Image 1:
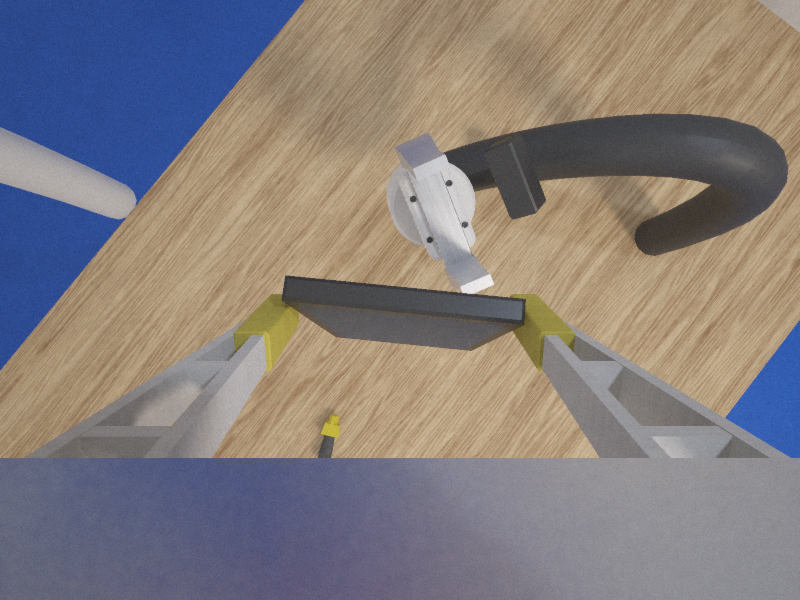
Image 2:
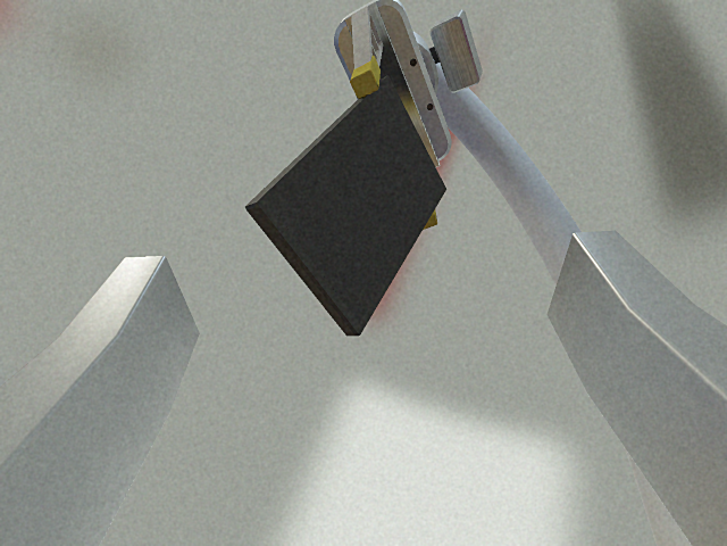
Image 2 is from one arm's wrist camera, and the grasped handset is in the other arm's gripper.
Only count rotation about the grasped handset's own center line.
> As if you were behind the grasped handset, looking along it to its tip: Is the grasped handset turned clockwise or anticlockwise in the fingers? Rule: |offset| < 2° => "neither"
clockwise
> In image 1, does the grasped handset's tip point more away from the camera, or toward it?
away
